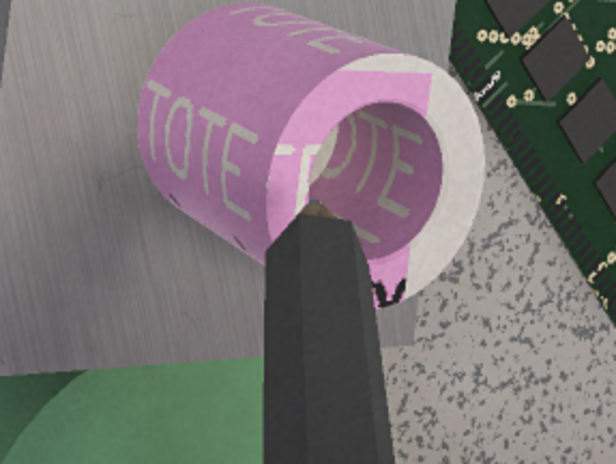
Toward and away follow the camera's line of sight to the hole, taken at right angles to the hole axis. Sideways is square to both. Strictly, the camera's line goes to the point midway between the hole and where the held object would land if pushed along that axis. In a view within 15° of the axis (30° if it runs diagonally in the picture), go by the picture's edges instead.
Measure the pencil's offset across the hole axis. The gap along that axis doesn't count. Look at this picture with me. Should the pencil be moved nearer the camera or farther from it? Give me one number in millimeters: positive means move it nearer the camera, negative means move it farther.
-13.1 mm
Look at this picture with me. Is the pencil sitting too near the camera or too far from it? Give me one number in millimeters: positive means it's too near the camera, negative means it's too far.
+13.1 mm
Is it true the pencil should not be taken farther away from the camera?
No
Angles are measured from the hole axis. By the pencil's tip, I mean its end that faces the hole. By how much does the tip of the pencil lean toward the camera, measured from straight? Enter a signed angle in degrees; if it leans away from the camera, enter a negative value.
-22°
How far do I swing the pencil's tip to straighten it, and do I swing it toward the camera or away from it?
22°, toward the camera
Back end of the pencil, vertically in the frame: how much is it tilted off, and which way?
20°, down
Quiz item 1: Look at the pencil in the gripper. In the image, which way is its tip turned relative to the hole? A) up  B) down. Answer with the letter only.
A
